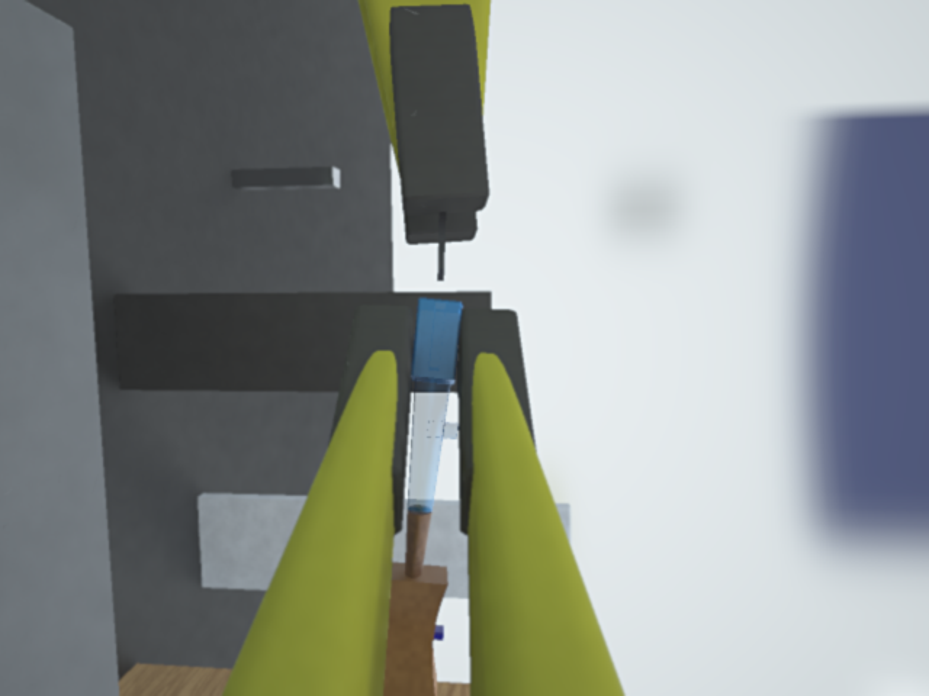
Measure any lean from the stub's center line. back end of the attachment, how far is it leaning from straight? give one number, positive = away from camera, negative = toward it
+9°
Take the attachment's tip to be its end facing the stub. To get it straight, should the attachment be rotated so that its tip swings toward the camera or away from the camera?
Away from the camera
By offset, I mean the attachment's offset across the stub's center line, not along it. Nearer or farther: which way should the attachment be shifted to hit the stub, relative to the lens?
Farther
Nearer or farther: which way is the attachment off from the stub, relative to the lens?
Nearer
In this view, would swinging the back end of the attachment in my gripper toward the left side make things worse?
Yes
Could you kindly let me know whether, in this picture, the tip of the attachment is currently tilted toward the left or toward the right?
The tip is tilted toward the right.
